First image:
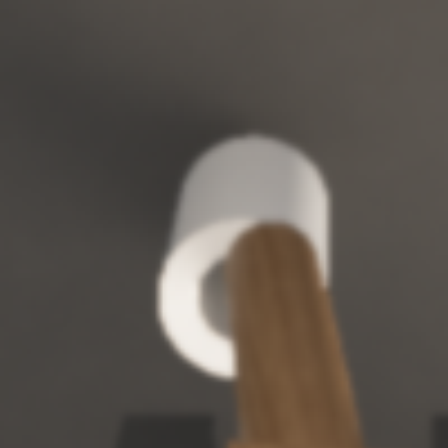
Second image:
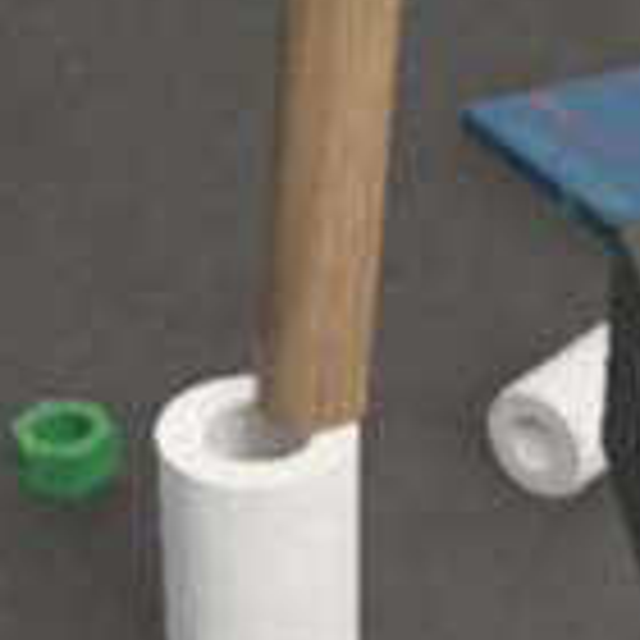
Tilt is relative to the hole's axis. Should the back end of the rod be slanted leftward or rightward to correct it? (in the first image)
It should be slanted leftward.
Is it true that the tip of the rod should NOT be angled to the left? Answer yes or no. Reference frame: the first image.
yes
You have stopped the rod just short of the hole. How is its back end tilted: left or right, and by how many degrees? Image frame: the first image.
Right, 5°
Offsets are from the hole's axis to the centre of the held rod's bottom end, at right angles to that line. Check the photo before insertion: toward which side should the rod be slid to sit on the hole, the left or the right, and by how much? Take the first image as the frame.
The left, 3.2 mm
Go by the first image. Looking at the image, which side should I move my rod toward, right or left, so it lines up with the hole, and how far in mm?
Left, 3.2 mm
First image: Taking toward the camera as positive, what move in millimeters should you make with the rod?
-5.6 mm
